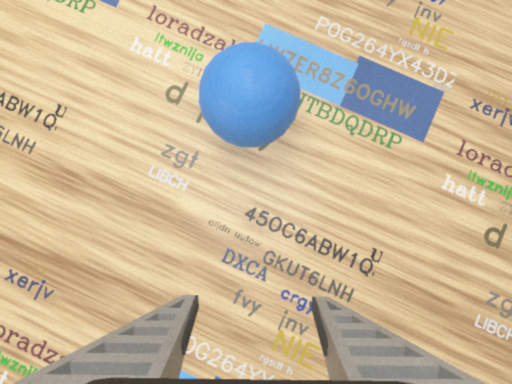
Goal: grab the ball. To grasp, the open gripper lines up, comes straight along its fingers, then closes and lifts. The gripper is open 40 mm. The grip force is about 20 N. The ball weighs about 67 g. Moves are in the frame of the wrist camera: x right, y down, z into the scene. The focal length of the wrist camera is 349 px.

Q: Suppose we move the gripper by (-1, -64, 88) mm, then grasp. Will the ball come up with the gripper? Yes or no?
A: No

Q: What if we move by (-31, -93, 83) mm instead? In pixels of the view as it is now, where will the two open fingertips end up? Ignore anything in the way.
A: (169, 100) and (236, 101)

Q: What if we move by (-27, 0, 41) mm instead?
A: (156, 274) and (241, 275)

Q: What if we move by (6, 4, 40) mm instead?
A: (225, 282) and (310, 283)
